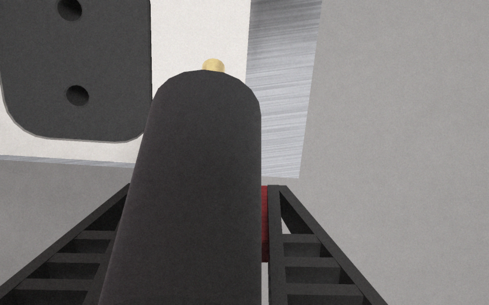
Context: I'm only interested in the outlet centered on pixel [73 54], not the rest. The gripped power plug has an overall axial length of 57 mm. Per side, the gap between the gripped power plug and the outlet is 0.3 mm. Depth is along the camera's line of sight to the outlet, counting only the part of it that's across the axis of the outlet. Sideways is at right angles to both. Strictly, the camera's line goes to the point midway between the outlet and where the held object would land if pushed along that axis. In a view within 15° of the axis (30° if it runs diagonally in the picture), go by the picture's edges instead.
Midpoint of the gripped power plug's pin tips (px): (215, 107)
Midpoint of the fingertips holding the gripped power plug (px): (207, 194)
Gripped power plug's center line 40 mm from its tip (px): (197, 274)
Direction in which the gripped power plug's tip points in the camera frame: [0.02, -0.66, 0.75]
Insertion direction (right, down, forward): [0.01, -0.47, 0.88]
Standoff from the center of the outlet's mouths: 11 mm
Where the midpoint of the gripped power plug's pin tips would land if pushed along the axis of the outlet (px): (218, 88)

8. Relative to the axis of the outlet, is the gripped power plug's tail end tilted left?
No

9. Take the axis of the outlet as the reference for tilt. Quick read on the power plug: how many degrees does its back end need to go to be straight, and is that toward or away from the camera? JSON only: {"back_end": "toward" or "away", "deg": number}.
{"back_end": "toward", "deg": 12}

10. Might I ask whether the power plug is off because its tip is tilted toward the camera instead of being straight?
Yes

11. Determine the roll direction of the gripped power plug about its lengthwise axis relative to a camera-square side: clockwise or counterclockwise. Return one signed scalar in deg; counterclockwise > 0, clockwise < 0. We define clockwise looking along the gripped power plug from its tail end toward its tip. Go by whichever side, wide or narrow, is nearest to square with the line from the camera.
7

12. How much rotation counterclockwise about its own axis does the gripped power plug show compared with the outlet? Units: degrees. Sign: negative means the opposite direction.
4

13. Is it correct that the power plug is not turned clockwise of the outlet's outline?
Yes

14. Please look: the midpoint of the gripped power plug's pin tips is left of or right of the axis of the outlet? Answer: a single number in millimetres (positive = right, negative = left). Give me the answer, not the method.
30

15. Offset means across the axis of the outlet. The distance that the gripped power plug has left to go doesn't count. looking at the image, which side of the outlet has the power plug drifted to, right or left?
right
